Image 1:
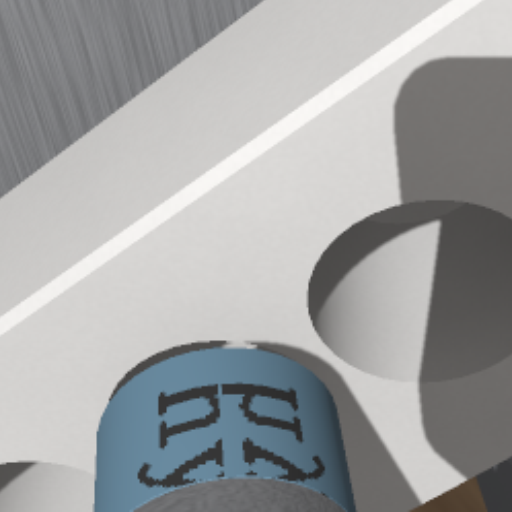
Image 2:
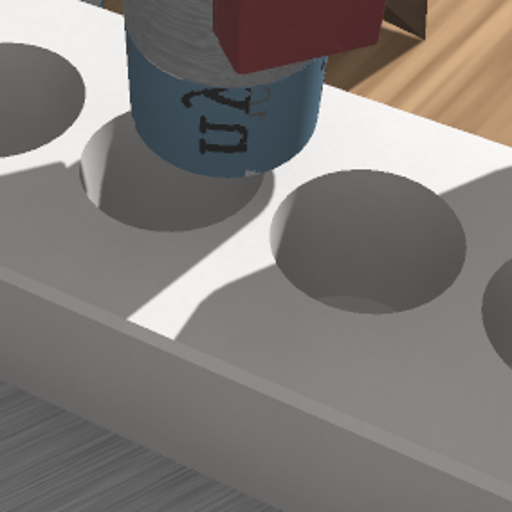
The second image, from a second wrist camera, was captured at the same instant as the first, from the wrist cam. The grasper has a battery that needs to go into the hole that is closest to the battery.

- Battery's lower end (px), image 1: x=218, y=431
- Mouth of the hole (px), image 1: x=220, y=422
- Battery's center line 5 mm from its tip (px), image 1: x=221, y=471
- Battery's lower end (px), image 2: x=224, y=107
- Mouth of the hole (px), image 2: x=172, y=164
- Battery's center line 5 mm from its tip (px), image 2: x=225, y=79
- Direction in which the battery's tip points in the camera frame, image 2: [-0.05, 0.45, 0.89]
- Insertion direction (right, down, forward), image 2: [-0.01, 0.54, 0.84]
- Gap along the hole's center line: 7.8 mm
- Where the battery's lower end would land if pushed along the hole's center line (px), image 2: x=224, y=151
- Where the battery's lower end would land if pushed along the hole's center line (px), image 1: x=221, y=374

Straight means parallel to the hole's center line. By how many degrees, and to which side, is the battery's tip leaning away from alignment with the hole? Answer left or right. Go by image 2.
2 degrees, left

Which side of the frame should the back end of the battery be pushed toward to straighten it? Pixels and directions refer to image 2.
Left

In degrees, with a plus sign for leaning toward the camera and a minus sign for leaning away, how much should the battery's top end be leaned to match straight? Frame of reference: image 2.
-6°

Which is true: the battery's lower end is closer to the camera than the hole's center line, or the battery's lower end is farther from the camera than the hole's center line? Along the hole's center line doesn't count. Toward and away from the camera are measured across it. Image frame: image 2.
Farther

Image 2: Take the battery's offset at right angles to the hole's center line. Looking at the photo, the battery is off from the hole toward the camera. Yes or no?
No
